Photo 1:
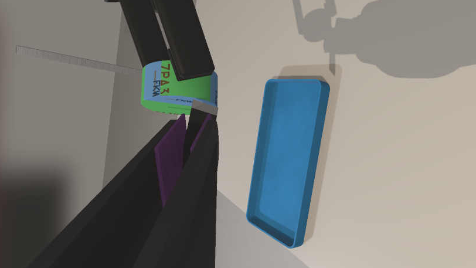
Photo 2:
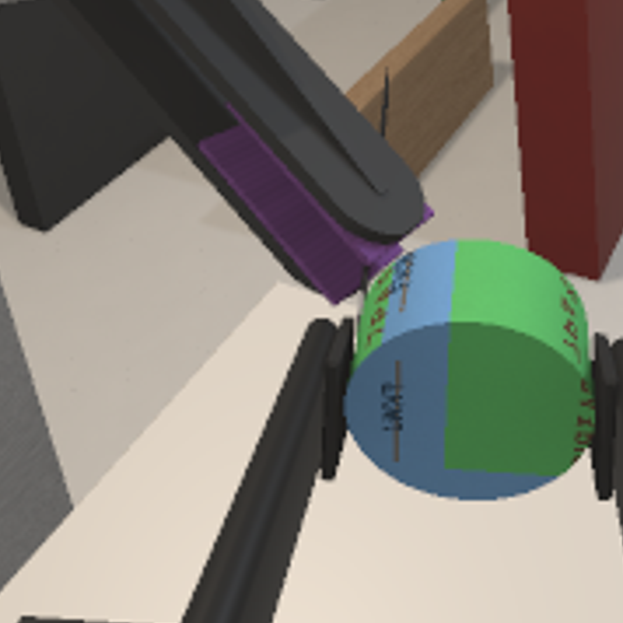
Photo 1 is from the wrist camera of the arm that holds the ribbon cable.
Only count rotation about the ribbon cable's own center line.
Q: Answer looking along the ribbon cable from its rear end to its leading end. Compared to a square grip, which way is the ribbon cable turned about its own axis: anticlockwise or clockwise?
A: clockwise
